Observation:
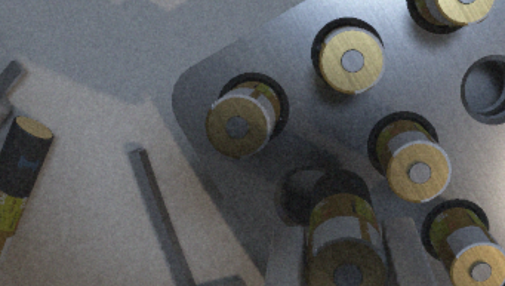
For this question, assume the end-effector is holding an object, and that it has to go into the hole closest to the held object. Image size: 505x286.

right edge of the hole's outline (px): (339, 200)

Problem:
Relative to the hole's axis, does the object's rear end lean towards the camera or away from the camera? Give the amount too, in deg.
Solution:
0.3 deg towards
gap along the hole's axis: 0.0120 m
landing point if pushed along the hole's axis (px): (339, 186)
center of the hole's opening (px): (309, 200)
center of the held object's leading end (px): (340, 196)

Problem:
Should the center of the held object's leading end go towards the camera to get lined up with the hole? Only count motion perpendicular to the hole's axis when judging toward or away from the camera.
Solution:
no

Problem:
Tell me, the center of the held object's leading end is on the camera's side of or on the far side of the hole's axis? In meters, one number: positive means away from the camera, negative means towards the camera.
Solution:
-0.0049

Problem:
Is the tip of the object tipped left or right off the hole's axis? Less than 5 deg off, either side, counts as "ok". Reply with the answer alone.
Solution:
ok
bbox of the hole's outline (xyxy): [279, 171, 339, 227]
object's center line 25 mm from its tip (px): (342, 220)
